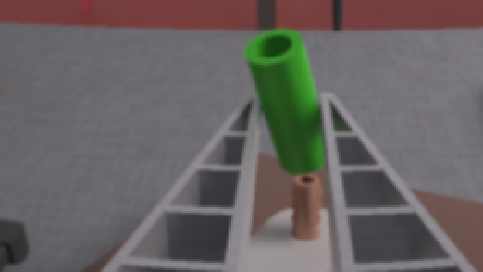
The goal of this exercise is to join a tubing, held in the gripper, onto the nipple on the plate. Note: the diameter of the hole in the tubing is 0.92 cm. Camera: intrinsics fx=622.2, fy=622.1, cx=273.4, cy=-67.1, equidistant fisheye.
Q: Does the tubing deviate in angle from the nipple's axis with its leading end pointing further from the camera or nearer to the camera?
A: Further
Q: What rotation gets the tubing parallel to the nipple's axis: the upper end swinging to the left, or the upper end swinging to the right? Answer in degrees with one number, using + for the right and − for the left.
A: 12
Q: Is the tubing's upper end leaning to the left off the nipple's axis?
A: Yes
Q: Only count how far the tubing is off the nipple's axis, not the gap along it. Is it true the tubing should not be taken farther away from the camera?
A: No
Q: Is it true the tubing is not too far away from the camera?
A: Yes
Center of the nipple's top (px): (306, 179)
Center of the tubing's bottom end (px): (304, 156)
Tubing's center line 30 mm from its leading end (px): (280, 71)
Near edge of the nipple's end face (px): (306, 186)
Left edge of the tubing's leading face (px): (278, 160)
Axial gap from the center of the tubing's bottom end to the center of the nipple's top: 9 mm
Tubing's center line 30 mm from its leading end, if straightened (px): (305, 53)
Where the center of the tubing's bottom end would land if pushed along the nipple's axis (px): (304, 184)
